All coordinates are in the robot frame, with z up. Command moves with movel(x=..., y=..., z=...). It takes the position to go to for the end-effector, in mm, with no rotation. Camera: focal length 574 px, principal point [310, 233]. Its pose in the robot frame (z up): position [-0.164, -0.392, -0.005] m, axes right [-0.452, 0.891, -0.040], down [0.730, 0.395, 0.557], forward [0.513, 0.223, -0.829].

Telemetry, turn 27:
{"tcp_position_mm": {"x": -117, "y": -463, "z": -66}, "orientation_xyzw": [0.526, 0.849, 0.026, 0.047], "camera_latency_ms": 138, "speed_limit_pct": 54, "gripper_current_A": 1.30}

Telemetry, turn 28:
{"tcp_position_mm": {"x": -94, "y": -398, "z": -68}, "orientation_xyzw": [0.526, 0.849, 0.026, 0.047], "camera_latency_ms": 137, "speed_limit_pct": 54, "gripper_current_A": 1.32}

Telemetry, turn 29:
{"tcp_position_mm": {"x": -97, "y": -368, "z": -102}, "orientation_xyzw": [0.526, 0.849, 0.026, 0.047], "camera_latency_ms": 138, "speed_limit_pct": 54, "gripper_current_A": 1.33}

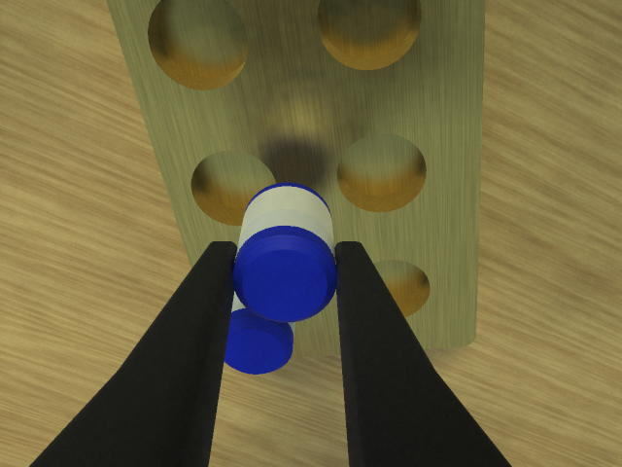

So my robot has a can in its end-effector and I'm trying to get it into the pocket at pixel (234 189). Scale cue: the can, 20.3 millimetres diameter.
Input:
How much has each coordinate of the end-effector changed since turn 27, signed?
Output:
{"x": 20, "y": 95, "z": -36}
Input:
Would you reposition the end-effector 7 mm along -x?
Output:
movel(x=-104, y=-368, z=-102)
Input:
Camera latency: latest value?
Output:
138 ms
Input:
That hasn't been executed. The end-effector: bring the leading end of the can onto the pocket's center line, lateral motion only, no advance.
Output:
movel(x=-92, y=-381, z=-102)
